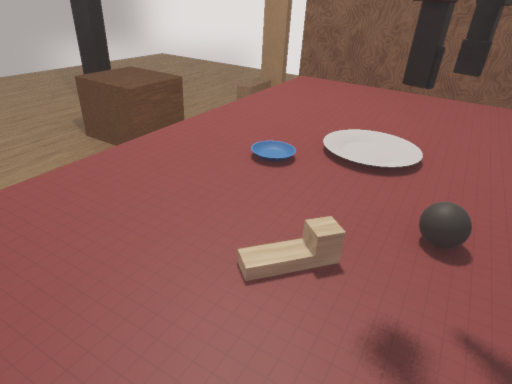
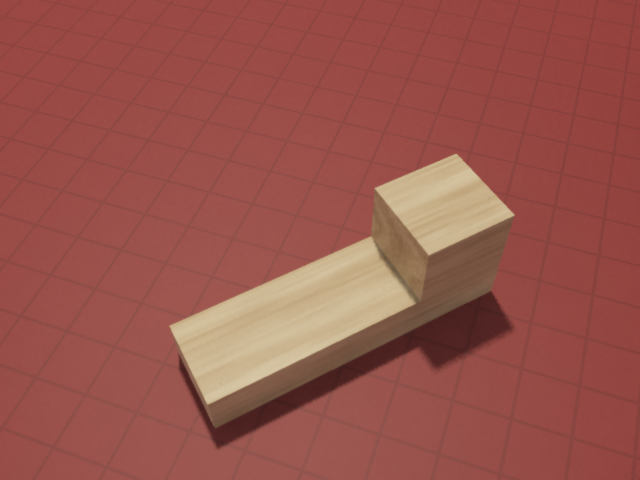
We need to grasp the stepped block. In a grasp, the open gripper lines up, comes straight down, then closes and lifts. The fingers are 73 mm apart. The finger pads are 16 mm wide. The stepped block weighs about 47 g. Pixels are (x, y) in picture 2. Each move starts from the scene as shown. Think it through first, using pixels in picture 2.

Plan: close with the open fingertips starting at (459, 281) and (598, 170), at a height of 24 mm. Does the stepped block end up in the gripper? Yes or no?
Way in: a finger hits the stepped block at (443, 232).
Answer: No

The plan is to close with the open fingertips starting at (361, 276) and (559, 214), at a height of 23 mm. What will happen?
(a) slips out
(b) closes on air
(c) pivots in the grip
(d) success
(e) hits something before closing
Way in: clear.
The fingers overlap it by 18 mm from their tips.
Width at the pads: 33 mm
Once gripped, the pads press on it head-on.
Weight: about 47 g
Center of mass: (369, 282), 27 mm horizontally from the middle of where it's gripped
The pads can hold that.
Answer: d
